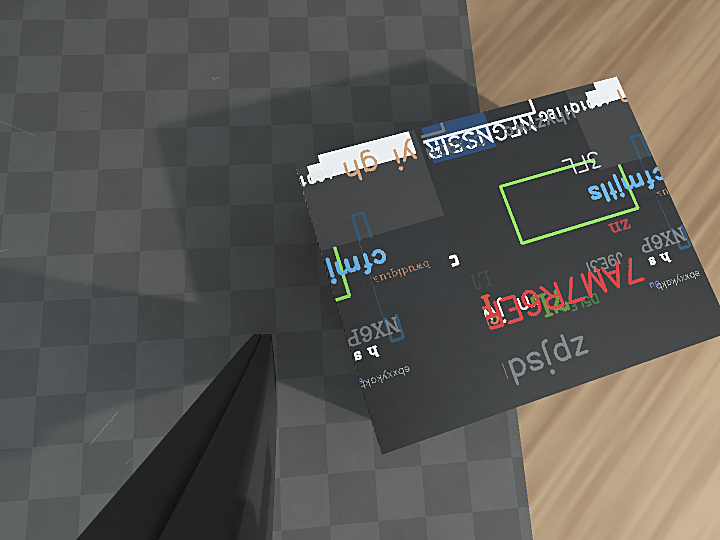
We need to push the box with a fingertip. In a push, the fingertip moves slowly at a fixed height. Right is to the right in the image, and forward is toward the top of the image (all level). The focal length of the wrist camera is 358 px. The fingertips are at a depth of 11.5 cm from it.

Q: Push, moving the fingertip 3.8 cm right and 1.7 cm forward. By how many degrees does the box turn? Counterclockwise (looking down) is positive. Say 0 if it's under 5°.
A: 0
